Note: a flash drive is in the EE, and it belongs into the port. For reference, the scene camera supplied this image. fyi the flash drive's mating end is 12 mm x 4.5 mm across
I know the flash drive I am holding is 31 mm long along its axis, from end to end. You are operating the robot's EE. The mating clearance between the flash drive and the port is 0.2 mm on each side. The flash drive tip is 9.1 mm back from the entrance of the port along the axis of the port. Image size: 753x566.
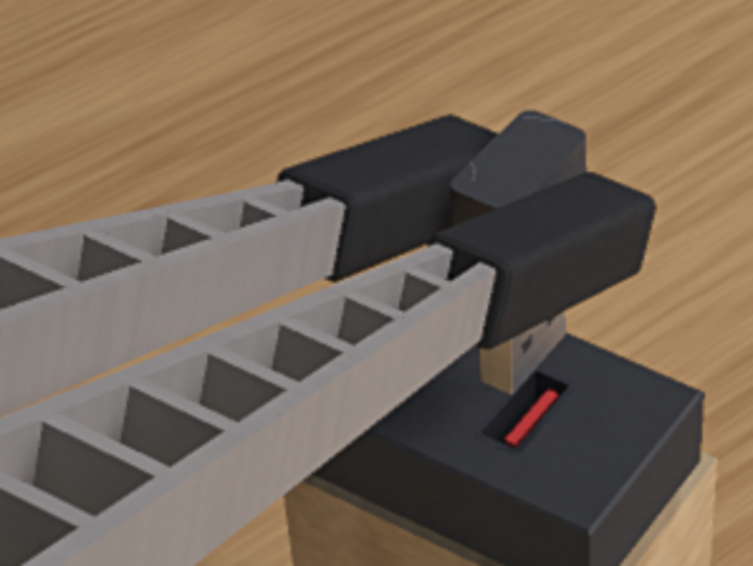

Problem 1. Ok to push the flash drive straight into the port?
Yes. It's lined up and straight, so guide it straight in.
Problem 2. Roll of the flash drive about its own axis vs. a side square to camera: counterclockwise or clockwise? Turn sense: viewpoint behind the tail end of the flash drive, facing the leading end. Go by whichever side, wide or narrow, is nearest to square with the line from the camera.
clockwise
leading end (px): [523, 357]
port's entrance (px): [525, 409]
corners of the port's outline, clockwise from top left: [535, 370], [570, 385], [515, 449], [479, 433]
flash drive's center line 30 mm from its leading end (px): [519, 165]
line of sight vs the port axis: 43°
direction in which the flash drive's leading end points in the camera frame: [-0.07, 0.71, 0.70]
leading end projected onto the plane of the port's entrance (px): [524, 409]
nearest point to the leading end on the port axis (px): [524, 357]
